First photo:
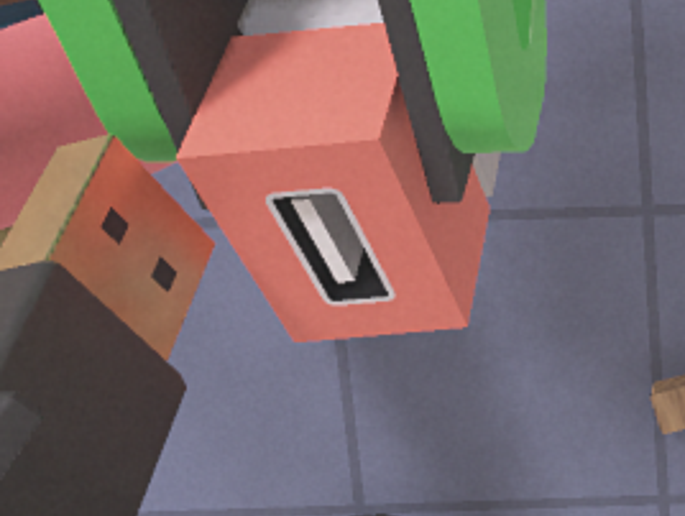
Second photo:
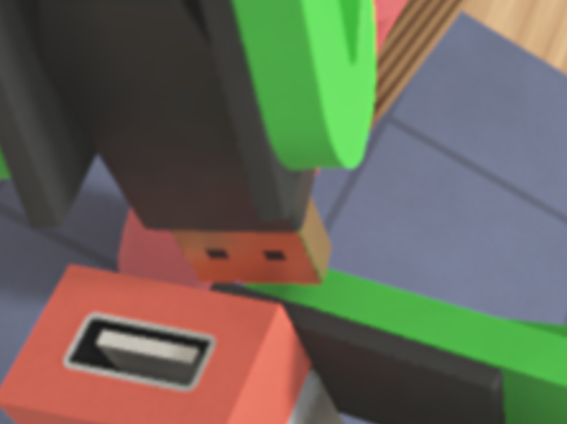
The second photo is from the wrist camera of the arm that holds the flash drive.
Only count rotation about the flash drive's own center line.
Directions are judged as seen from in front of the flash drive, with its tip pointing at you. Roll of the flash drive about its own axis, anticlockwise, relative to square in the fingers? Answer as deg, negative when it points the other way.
+4
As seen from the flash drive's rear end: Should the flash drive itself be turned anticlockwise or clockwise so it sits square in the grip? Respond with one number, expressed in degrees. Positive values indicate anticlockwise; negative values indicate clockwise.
+4
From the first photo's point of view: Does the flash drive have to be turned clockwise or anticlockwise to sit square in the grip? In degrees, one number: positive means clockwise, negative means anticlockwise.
-4
